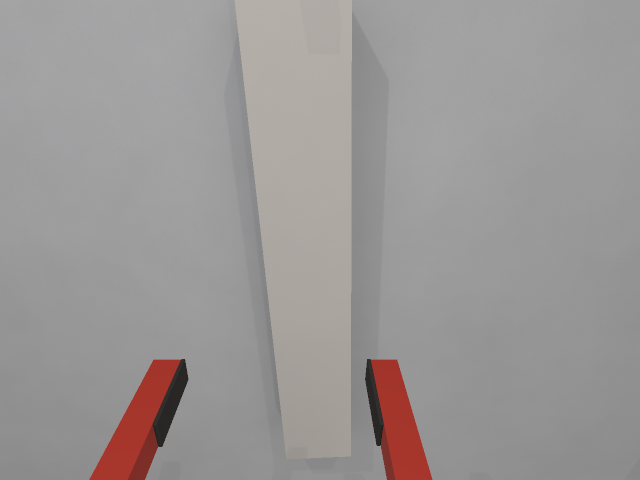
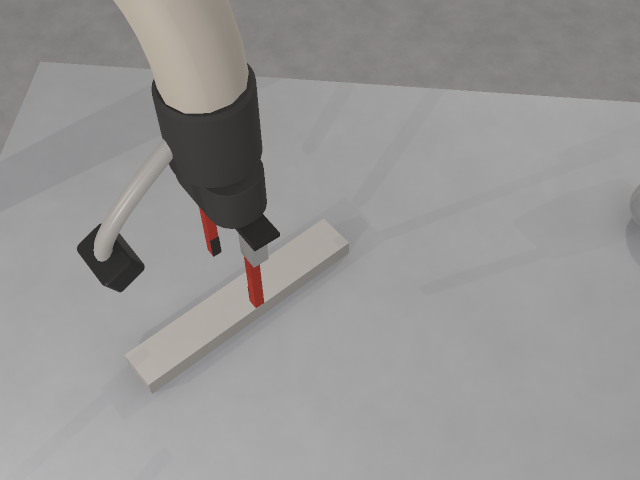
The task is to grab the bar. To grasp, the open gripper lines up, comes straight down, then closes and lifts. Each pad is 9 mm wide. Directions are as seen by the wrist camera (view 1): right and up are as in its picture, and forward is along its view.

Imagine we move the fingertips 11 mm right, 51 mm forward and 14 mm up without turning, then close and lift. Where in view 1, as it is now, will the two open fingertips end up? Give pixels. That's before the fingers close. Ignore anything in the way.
(250, 300) and (376, 301)

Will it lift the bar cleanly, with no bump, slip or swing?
No
